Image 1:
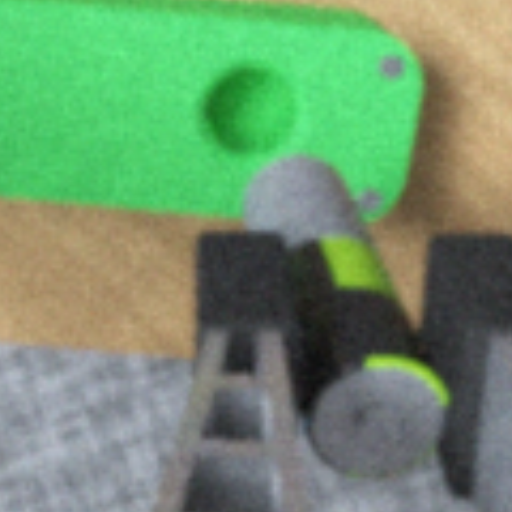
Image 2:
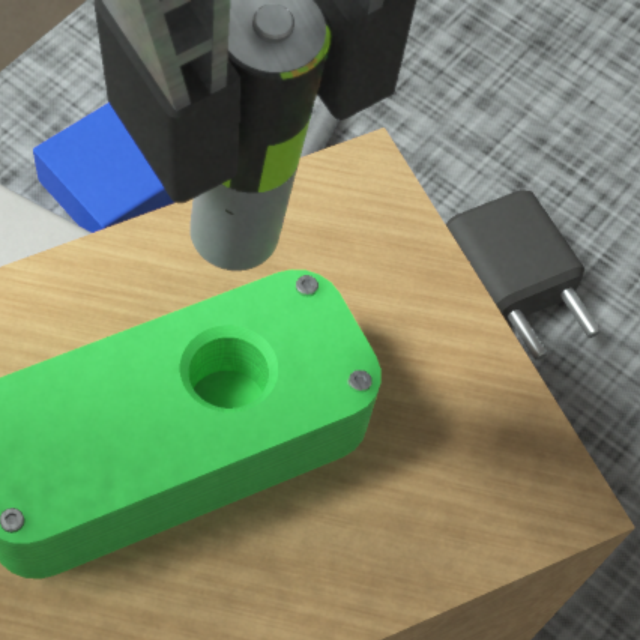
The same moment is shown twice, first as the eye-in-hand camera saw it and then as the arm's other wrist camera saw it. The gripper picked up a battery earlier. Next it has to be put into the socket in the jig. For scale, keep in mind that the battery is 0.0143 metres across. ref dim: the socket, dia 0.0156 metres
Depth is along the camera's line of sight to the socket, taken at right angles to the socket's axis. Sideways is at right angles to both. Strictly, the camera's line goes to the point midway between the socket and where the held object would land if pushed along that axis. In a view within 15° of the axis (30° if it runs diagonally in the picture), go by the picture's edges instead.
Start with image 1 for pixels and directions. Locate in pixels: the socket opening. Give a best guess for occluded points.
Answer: (252, 114)

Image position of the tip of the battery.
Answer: (295, 201)

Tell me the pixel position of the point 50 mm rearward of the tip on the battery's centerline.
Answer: (377, 422)

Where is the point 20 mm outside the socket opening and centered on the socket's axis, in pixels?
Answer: (269, 149)

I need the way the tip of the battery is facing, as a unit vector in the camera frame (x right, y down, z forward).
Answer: [0.00, -0.41, 0.91]

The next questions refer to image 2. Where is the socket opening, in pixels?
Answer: (228, 368)

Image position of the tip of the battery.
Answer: (234, 231)

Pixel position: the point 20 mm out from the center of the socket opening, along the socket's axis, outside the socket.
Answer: (231, 314)

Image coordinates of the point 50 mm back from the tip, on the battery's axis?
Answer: (272, 26)

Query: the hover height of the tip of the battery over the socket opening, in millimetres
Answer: 45.1 mm

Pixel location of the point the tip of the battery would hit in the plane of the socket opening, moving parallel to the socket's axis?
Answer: (227, 366)

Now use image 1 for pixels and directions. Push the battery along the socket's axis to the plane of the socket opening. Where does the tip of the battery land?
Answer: (252, 112)

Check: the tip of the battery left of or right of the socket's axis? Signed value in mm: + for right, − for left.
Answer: 0.2

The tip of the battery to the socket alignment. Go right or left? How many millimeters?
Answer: Left, 0.2 mm

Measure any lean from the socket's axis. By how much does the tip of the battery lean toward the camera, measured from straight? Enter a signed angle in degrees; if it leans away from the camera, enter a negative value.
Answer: 6°

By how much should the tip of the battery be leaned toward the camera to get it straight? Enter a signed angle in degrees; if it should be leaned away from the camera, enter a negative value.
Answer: -6°
